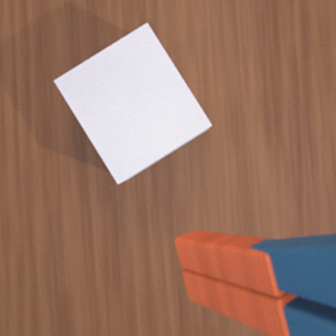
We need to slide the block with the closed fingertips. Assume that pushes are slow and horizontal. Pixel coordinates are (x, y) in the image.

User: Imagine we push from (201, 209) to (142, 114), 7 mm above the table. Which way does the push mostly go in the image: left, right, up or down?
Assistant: up

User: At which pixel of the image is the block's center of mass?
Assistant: (137, 107)

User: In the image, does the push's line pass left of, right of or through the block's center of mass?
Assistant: Through it

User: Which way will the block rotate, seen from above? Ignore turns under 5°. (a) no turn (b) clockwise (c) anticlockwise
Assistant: a
